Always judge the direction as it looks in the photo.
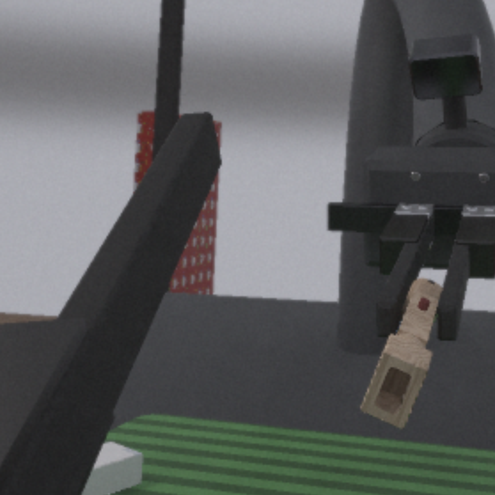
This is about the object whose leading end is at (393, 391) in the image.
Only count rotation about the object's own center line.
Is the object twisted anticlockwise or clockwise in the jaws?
Clockwise

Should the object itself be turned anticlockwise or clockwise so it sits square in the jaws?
Anticlockwise
